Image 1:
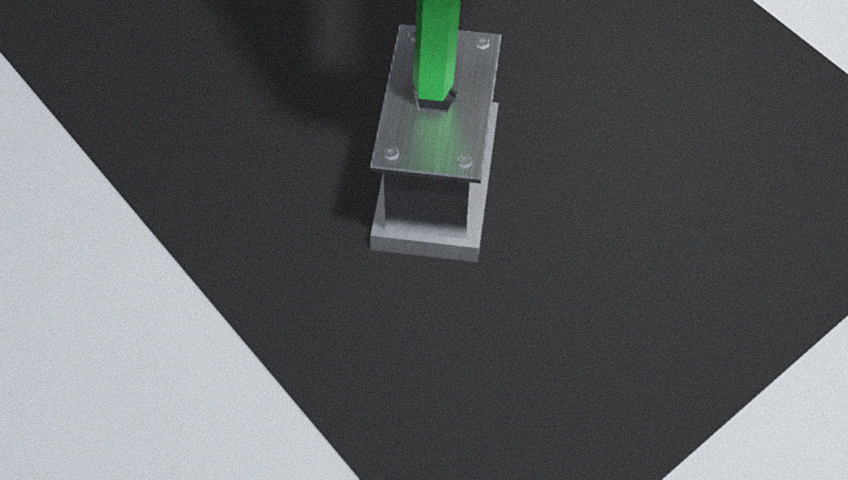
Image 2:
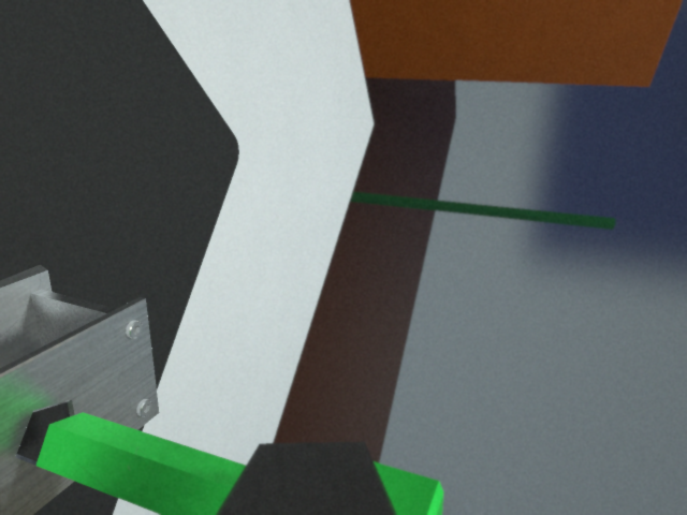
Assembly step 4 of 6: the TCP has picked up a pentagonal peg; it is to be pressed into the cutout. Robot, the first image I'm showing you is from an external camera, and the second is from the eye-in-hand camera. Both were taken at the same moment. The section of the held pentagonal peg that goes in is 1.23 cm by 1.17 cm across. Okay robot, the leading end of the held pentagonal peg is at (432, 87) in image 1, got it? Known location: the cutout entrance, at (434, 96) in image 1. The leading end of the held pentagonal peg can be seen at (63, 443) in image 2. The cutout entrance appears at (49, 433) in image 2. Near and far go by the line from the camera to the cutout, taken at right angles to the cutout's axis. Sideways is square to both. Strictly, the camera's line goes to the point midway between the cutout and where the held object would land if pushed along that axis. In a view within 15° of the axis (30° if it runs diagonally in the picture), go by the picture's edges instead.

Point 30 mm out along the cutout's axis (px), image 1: (436, 26)
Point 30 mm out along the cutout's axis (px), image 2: (167, 480)
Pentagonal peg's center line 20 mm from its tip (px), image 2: (141, 471)
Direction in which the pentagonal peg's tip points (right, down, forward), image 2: [-0.92, -0.12, 0.38]
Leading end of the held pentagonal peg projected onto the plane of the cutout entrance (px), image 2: (49, 437)
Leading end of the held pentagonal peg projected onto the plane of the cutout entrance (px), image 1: (432, 96)
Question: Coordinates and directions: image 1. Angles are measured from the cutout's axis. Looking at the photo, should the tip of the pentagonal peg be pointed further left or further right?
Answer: It should be pointed further right.
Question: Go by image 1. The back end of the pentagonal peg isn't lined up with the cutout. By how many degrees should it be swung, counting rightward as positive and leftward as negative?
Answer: -2°
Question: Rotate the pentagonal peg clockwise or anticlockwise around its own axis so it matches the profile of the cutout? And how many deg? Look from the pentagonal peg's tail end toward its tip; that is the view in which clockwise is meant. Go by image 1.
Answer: Clockwise, 2 degrees
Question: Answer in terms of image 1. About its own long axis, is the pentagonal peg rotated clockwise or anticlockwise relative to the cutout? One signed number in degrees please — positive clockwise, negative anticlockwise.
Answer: -2
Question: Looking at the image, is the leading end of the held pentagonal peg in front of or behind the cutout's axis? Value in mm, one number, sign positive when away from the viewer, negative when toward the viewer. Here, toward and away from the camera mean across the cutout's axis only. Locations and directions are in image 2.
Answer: +0.6
